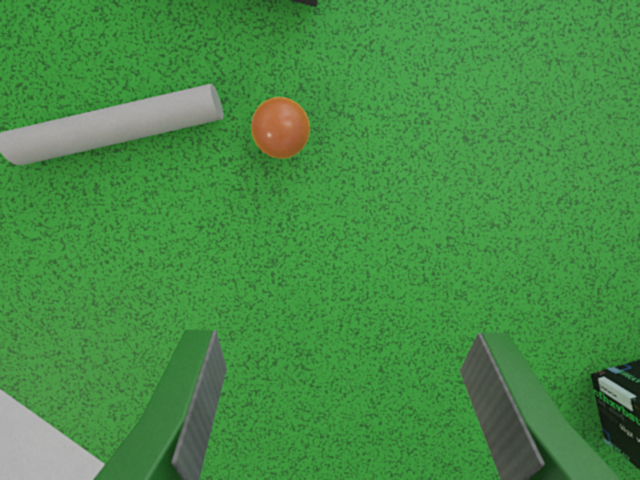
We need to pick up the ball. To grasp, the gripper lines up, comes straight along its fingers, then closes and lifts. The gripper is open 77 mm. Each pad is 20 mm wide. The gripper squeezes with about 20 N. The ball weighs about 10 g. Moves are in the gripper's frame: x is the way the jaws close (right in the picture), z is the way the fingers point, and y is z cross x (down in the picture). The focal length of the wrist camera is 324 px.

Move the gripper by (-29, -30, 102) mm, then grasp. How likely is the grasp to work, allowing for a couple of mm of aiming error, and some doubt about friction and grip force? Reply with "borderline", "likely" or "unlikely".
unlikely

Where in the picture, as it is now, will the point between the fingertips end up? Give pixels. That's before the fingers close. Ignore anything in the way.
(279, 140)
